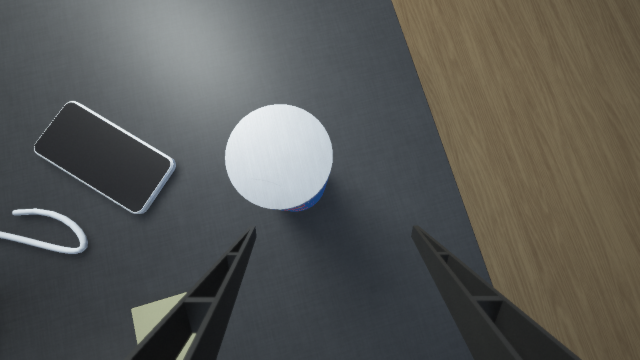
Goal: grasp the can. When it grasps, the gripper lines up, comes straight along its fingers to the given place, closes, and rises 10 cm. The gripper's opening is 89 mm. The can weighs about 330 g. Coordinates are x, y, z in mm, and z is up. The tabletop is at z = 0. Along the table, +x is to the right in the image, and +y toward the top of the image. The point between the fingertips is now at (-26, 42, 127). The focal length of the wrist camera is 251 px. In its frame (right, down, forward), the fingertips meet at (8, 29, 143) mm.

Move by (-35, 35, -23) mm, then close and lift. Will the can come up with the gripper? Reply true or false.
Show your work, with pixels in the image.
Open fingertips: (214, 176) and (345, 176)
Their height above the table: 104 mm
Way in: clear.
The fingers overlap it by 22 mm from their tips.
Width at the pads: 63 mm
Once gripped, the pads press on it about 15° from head-on.
Weight: about 330 g
Center of mass: (289, 171)
The pads can hold that.
Answer: true

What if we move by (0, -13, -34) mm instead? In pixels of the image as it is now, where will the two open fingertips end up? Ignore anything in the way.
(267, 246) and (394, 246)

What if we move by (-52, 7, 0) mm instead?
(164, 219) and (321, 219)

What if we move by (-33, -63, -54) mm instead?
(226, 312) and (345, 312)

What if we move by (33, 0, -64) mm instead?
(315, 225) and (423, 225)
